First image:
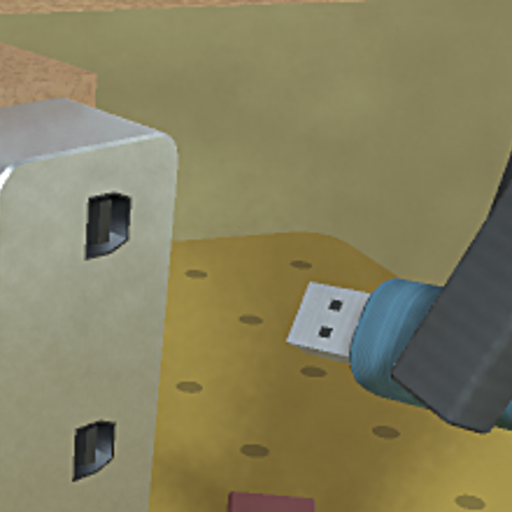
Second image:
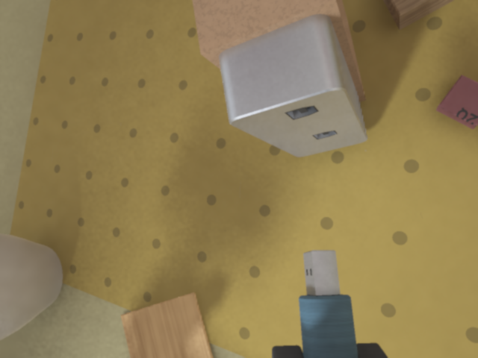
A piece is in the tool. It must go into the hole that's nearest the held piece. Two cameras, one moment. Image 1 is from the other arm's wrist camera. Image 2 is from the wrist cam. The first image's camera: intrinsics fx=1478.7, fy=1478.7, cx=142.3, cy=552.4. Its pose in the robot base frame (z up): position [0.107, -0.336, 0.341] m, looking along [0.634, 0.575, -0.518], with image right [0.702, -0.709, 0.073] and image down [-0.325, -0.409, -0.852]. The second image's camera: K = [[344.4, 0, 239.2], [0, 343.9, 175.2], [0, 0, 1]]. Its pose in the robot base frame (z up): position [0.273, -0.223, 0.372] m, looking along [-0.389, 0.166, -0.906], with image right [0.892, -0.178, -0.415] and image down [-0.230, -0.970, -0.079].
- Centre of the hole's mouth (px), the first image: (108, 224)
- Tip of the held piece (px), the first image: (313, 321)
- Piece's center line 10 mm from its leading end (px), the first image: (374, 335)
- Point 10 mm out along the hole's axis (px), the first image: (156, 244)
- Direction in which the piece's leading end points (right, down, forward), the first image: [-0.65, -0.27, 0.71]
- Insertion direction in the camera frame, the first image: [-0.69, -0.42, 0.59]
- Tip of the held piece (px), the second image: (319, 251)
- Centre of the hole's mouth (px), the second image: (302, 112)
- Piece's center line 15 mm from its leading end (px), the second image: (325, 306)
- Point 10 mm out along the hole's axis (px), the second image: (308, 144)
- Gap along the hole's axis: 41.4 mm
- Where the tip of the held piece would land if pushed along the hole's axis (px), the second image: (293, 115)
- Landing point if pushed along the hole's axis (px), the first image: (93, 227)
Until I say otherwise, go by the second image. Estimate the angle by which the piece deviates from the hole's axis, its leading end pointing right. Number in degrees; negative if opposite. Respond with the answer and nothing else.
5
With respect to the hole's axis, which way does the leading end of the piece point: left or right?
Right
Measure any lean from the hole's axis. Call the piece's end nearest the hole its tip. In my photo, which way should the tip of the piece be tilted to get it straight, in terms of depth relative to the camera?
Toward the camera
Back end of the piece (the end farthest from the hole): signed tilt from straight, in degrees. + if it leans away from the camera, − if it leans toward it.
-9°
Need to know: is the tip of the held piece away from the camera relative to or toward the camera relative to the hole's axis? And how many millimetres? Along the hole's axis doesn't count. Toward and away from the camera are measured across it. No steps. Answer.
0.6 mm away
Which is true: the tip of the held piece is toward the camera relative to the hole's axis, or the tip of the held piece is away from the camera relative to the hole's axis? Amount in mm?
0.6 mm away
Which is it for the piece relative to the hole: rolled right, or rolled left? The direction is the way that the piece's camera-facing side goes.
Right
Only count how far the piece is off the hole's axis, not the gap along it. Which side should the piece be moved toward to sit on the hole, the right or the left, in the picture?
right
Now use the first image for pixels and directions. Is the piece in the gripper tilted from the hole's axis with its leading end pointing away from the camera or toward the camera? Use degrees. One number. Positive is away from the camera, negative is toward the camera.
7
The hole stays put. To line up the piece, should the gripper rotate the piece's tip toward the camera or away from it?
Rotate the tip 7° toward the camera.
